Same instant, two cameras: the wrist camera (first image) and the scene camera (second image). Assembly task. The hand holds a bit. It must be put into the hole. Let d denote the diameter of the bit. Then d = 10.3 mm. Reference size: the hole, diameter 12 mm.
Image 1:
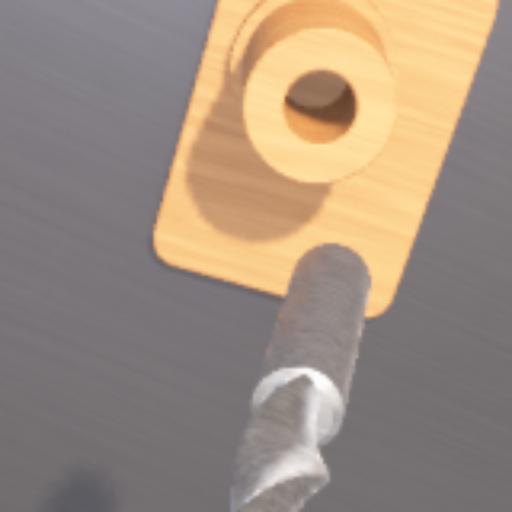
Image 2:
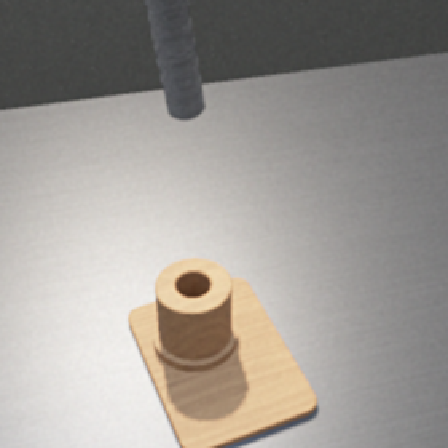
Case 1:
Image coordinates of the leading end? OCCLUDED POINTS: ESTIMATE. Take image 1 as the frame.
[332, 278]
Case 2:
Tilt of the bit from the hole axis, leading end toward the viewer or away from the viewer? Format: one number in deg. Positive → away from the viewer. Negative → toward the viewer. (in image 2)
6
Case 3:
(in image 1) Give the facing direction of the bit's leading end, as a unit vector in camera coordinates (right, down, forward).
[0.15, -0.53, 0.83]
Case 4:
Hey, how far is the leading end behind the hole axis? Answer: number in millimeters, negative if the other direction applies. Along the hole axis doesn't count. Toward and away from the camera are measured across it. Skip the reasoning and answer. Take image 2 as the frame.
-2.9
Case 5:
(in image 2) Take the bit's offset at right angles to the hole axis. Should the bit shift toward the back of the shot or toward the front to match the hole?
Toward the back
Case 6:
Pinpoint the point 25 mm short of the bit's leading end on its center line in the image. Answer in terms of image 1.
[311, 357]
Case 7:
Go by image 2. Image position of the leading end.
[187, 110]
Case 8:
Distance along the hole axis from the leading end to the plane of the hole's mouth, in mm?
70.0 mm
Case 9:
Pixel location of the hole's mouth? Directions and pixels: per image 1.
[320, 108]
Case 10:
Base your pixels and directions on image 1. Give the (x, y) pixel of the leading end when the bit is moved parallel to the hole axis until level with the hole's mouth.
[310, 124]
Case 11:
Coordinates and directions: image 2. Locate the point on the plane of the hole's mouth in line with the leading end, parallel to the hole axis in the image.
[194, 290]
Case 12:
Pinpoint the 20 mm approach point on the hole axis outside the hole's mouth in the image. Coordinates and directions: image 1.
[326, 145]
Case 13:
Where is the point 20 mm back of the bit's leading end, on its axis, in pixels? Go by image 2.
[175, 50]
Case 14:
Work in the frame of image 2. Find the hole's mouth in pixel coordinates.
[193, 284]
